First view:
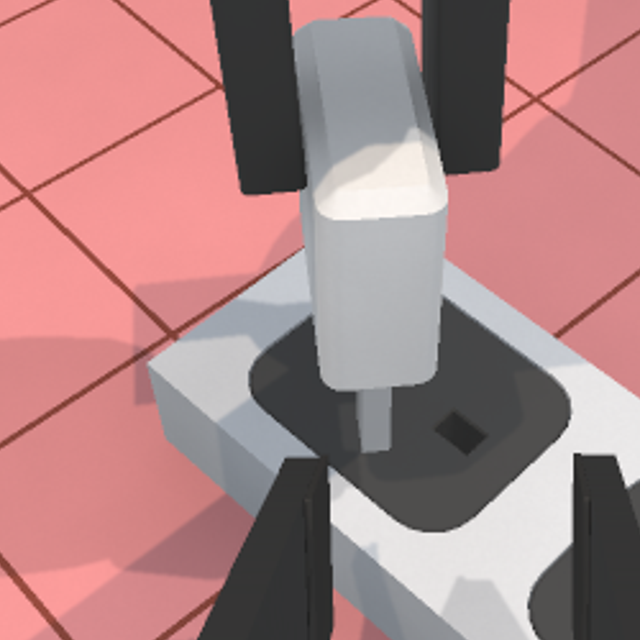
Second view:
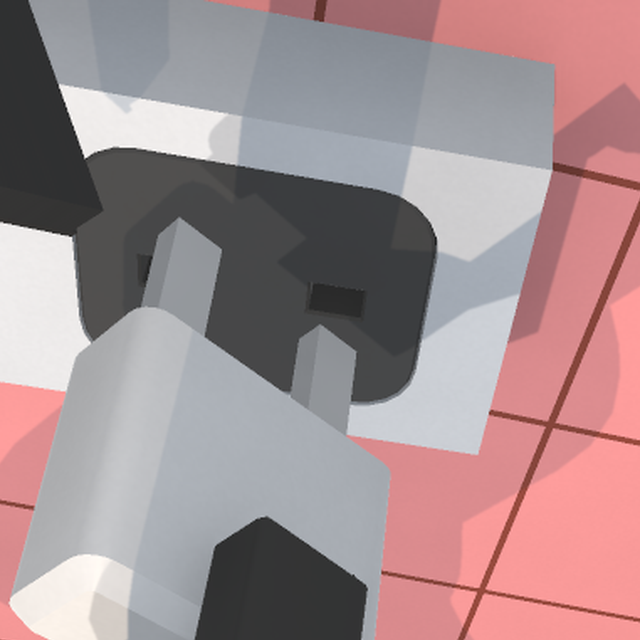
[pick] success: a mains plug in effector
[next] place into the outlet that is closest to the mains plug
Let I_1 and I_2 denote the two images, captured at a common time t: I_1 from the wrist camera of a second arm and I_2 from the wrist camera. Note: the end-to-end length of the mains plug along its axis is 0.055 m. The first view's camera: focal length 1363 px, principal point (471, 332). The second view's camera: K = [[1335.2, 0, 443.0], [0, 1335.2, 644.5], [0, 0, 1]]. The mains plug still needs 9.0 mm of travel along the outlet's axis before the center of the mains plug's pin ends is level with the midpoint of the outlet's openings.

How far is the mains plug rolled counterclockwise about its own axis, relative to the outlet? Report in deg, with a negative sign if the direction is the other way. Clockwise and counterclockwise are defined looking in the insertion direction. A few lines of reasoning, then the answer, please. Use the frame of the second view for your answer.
Across its tip, its midline runs from (169, 223) to (346, 356)
Matched to the outlet, that would run from (145, 275) to (377, 310)
So it's rolled about 38° clockwise
Final answer: -38
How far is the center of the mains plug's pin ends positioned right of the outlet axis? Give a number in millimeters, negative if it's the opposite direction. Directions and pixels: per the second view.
1.3
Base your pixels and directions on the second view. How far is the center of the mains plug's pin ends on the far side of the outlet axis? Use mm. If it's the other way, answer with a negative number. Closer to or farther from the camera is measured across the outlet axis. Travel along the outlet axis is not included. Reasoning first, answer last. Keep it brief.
The second view: tip at (262, 293), outlet at (252, 288)
The first view: tip at (364, 378), outlet at (409, 392)
Let g be the gap along the axis, d the offset away from the second view's camera, and s the offset to the right in the second view
s ≈ 1.3 mm
In the second view it looks 0.2 mm out along the axis: 0.67 g + 0.75 d = 0.2
In the first view it looks -6.9 mm across the axis (right is positive): 0.77 d - 0.64 s = -6.9
Solving: g = 9.1 mm, d = -7.9 mm
Final answer: -7.9
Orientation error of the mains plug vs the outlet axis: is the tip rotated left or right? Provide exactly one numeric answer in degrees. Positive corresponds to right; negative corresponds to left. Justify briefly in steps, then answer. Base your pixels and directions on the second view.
Tip at (262, 293)
30 mm back along its center line: (228, 485)
If it were straight, that would be at (224, 476)
The difference has a component of 5.5 px right
At about 9.22 px/mm, that's 5.5 / 9.22 = 0.6 mm
Its tail end leans asin(0.6 / 30) = 1° that way, so its tip points left
Final answer: -1
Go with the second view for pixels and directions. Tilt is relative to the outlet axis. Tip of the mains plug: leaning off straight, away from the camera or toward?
Toward
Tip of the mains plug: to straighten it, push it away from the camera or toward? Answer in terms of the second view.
Away
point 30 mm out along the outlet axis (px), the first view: (410, 269)
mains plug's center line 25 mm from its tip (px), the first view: (365, 265)
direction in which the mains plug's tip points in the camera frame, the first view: [-0.06, 0.65, 0.76]
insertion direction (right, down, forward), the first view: [-0.04, 0.62, 0.79]
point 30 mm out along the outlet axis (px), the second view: (216, 458)
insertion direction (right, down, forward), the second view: [0.06, -0.82, 0.57]
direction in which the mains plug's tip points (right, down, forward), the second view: [0.05, -0.85, 0.52]
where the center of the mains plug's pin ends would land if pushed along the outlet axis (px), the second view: (272, 245)
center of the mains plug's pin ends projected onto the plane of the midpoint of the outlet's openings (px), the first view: (365, 412)
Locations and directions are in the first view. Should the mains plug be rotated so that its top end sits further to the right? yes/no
no
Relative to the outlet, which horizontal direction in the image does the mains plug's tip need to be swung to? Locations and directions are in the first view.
Right
